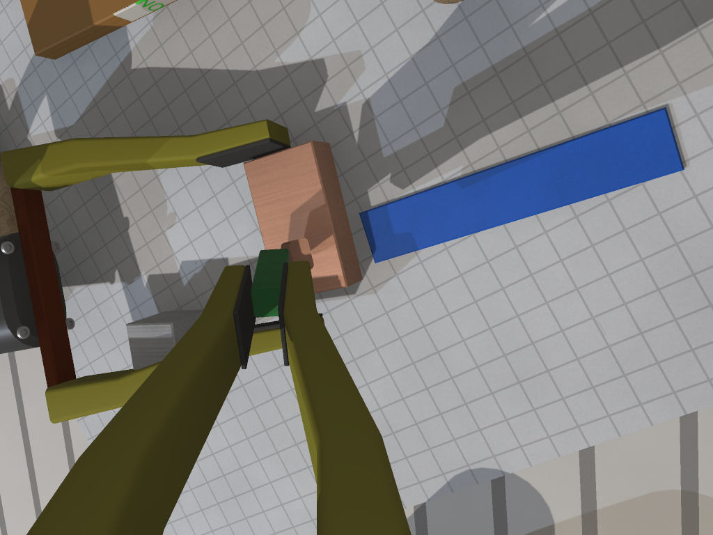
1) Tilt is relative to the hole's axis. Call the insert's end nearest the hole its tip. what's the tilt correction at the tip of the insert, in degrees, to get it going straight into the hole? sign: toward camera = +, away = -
+20°
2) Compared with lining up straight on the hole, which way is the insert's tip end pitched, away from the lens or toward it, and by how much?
Away from the lens, 20°
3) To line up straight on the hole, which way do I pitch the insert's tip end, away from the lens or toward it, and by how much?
Toward the lens, 20°
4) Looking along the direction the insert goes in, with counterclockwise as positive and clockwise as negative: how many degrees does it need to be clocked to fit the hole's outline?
15°
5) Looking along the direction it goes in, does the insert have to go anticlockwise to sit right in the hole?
Yes
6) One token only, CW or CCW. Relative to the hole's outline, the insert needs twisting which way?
CCW
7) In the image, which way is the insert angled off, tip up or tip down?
Tip up
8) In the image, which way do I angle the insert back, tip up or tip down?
Tip down
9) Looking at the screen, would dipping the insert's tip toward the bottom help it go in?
Yes
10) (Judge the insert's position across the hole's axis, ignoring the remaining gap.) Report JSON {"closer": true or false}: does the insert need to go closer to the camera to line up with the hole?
{"closer": true}
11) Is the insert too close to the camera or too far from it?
Too far
